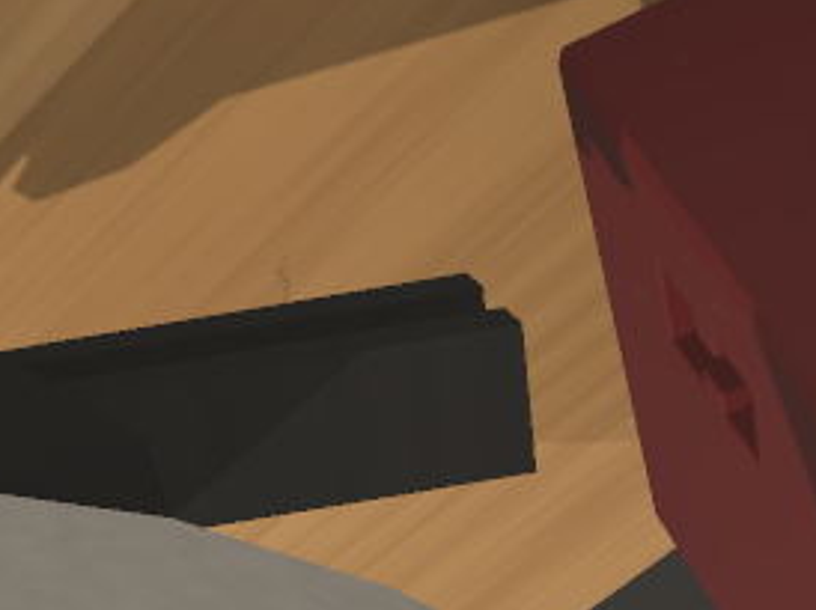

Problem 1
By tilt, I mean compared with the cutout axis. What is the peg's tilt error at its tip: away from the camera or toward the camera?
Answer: The tip is off by 11° away from the camera.
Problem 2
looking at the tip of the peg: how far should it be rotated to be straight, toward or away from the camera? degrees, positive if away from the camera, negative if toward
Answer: -11°
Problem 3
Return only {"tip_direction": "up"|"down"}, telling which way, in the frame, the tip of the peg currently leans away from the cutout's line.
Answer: {"tip_direction": "down"}
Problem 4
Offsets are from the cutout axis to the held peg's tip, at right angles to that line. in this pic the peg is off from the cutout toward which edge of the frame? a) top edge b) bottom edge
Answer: a
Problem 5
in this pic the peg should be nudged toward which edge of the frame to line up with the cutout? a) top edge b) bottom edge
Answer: b
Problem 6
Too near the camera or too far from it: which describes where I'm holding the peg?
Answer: Too near the camera.
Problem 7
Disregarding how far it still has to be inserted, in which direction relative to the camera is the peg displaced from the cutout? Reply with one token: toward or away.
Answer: toward
